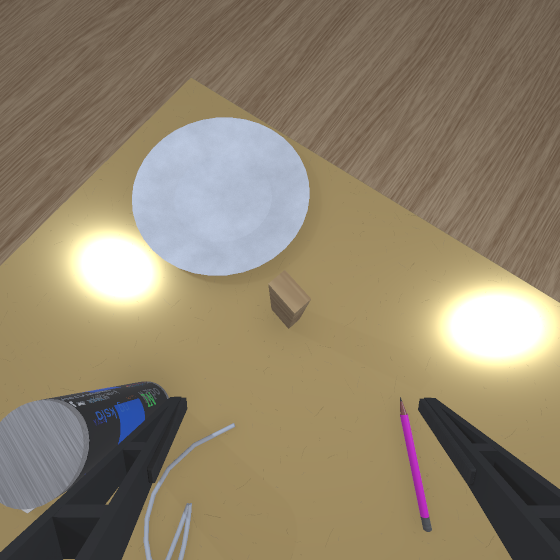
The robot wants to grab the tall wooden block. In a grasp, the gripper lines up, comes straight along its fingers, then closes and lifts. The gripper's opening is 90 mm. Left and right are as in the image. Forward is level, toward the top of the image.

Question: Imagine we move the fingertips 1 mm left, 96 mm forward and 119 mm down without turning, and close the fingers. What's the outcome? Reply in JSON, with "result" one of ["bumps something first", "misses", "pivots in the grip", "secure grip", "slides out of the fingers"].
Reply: {"result": "secure grip"}

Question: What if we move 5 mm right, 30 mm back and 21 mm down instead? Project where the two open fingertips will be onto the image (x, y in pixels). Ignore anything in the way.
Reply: (206, 470) and (414, 470)

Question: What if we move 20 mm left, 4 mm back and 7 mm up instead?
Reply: (125, 416) and (374, 417)
